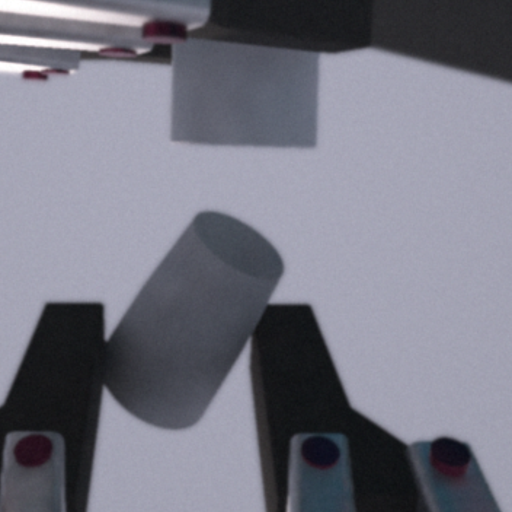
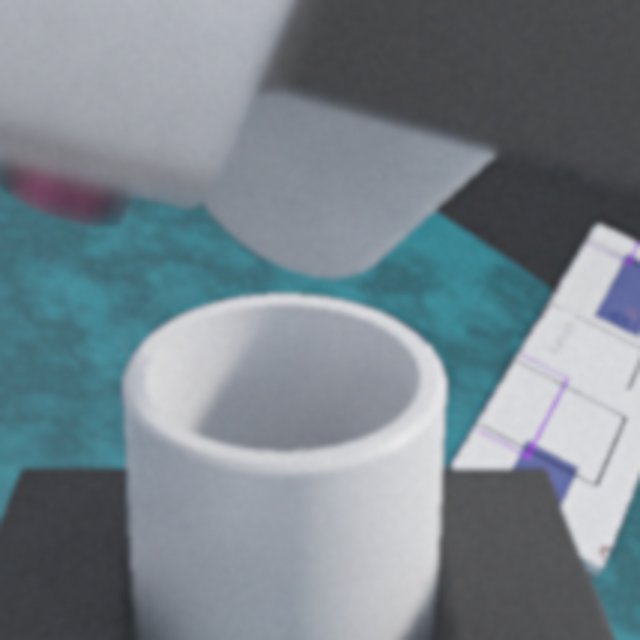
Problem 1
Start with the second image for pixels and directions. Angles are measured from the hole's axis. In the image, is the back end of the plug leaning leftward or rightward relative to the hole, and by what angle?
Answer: Rightward, 30°

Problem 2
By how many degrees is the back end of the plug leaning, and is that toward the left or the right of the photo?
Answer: 30°, toward the right.

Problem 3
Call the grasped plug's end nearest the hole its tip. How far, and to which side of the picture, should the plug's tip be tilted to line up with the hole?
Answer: 30° to the right

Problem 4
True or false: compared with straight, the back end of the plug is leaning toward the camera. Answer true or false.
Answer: true
